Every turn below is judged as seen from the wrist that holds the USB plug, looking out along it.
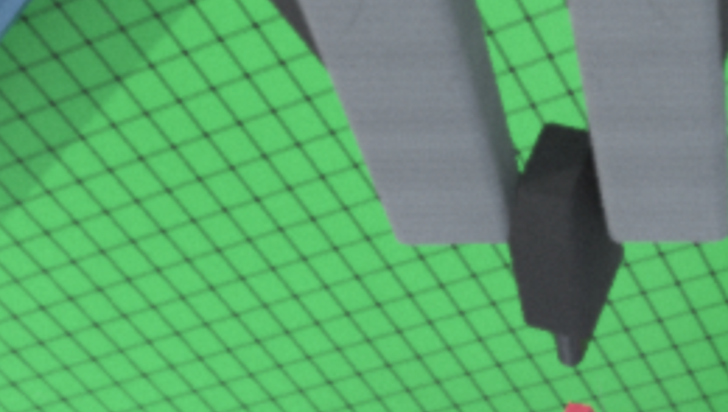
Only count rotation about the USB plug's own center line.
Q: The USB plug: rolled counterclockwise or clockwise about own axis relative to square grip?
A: clockwise
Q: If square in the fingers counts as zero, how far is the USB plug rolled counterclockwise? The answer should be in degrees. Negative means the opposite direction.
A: -15
